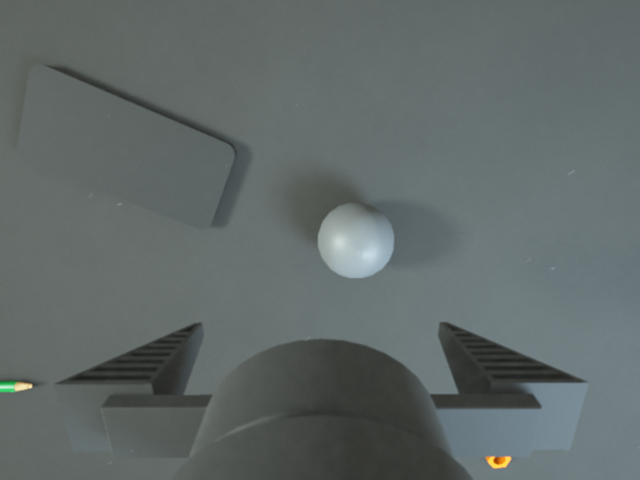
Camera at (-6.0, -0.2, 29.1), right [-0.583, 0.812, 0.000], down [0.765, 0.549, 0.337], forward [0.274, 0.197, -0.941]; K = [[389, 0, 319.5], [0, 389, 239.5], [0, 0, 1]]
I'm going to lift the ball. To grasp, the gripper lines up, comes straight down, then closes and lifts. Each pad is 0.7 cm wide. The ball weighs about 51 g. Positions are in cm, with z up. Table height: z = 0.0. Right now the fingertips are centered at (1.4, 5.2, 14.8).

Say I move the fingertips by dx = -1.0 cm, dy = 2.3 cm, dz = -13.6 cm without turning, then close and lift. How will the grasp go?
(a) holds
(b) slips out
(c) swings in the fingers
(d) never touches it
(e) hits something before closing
a

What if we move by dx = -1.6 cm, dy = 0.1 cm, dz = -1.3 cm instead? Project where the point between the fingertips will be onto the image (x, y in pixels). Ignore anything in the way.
(343, 287)

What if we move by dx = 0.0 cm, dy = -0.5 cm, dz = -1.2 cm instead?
(311, 308)

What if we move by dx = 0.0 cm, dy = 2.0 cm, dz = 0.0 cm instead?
(358, 352)

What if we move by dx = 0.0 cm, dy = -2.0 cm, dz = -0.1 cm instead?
(282, 303)

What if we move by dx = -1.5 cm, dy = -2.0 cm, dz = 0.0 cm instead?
(302, 278)

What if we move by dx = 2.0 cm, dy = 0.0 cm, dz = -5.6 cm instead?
(300, 299)

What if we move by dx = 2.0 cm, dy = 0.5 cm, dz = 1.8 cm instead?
(302, 395)
